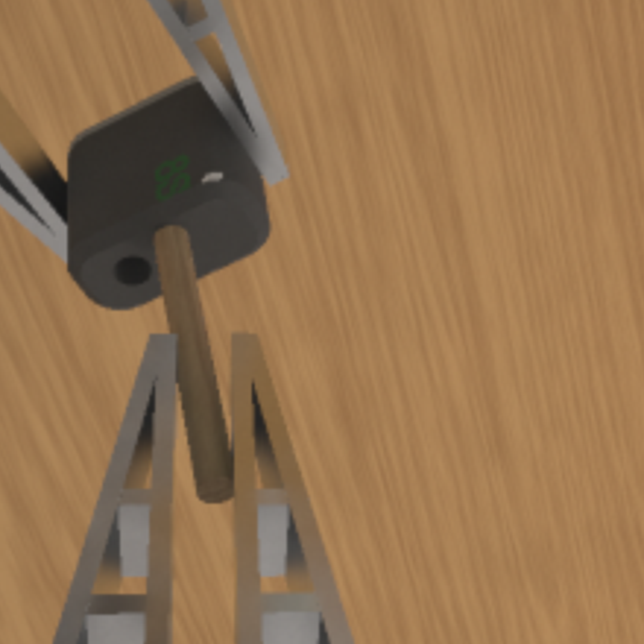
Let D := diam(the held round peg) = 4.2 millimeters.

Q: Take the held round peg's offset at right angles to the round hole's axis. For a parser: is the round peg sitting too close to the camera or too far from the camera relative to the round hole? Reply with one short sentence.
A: It is too close to the camera.
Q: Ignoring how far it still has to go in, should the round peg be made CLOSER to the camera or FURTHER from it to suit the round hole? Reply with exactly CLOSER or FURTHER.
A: FURTHER
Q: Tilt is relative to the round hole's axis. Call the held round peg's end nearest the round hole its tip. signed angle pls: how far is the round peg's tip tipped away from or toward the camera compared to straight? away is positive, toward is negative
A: -2°
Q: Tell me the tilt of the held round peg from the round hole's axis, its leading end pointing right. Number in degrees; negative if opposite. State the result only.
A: -4
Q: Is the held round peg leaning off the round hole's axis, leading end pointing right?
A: No
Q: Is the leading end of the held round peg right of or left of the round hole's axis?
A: Right
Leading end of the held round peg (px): [170, 238]
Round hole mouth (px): [132, 270]
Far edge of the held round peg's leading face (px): [171, 251]
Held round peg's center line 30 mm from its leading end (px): [205, 427]
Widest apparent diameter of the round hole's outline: 39 px
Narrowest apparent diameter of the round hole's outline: 29 px
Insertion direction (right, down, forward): [-0.10, -0.63, 0.77]
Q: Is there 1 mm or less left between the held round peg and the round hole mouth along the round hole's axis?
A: Yes
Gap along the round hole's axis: 0.3 mm
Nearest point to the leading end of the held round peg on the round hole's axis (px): [132, 272]
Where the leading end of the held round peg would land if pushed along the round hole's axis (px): [170, 237]
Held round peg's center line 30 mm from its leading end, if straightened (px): [185, 422]
